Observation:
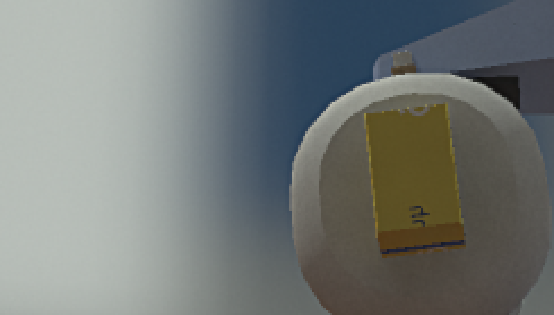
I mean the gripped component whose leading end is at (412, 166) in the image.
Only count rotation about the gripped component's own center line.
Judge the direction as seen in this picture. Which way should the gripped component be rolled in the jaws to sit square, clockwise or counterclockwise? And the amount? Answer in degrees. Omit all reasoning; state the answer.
Clockwise, 5 deg
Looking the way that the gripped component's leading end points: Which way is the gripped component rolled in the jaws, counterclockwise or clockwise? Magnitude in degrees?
Clockwise, 5 deg
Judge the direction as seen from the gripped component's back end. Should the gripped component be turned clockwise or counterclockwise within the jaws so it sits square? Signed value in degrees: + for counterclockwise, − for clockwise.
5
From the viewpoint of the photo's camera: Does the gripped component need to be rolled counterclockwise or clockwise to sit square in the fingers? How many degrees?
Clockwise, 5 deg
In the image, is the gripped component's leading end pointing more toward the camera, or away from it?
Toward
